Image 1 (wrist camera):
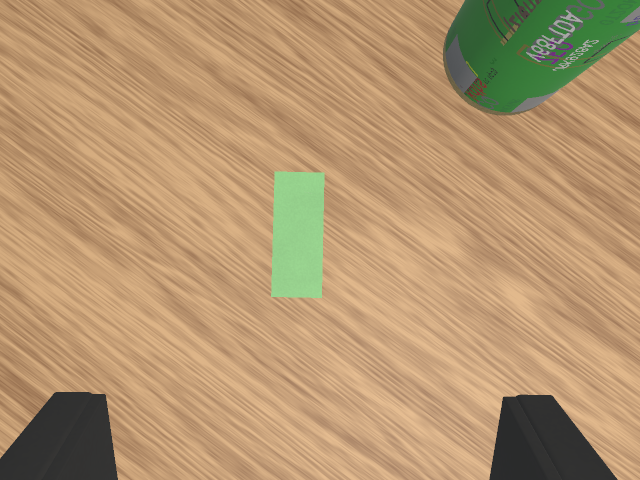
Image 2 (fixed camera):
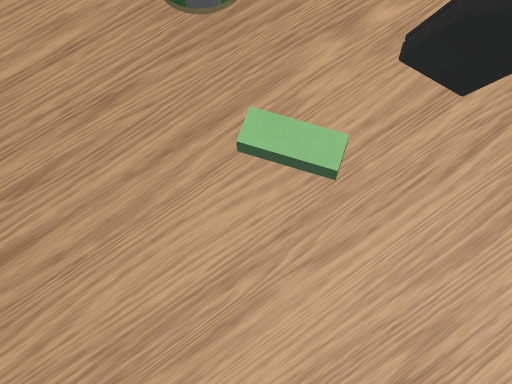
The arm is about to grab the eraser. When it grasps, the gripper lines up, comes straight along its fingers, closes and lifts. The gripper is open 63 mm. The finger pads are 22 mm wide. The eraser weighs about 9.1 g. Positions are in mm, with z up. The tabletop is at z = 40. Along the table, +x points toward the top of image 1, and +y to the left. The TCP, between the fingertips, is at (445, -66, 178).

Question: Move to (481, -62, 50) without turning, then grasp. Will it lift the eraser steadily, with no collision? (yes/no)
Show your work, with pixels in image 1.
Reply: Open fingertips: (218, 259) and (374, 261)
Their height above the table: 10 mm
Way in: clear.
The fingers overlap it by 6 mm from their tips.
Width at the pads: 19 mm
Once gripped, the pads press on it head-on.
Weight: about 9.1 g
Center of mass: (298, 235)
The pads can hold that.
Answer: yes

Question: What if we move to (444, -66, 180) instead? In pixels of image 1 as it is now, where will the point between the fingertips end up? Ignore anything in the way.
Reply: (305, 461)

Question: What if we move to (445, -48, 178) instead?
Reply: (200, 448)
